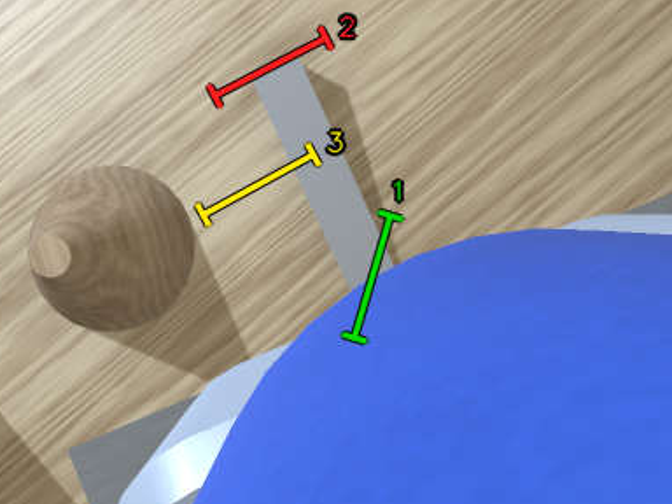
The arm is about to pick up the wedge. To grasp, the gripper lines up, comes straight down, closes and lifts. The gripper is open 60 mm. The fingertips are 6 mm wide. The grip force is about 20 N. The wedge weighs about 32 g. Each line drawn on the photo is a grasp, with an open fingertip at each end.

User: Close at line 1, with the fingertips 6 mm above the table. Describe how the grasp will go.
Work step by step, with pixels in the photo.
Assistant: Open fingertips: (354, 337) and (390, 215)
Way in: clear.
The fingers overlap it by 1 mm from their tips.
They only catch its edge, so the first finger pushes it aside.
Answer: A finger catches its edge, and pushes it aside.
